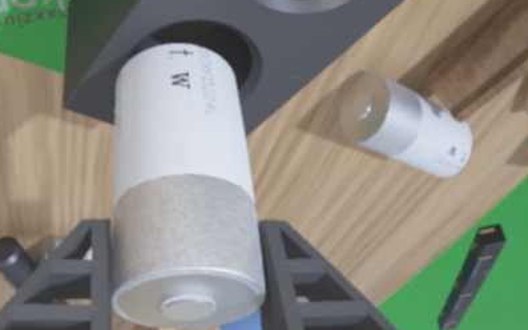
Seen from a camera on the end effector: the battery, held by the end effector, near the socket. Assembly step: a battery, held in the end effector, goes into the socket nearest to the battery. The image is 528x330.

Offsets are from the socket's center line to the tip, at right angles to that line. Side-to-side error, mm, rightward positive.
-4.2 mm

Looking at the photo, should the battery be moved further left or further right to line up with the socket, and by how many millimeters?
Further right, 4.2 mm

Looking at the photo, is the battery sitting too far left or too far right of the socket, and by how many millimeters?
Too far left, 4.2 mm

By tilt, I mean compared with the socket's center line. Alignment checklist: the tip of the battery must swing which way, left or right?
left

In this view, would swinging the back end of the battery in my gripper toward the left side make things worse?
Yes

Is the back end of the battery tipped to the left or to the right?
left
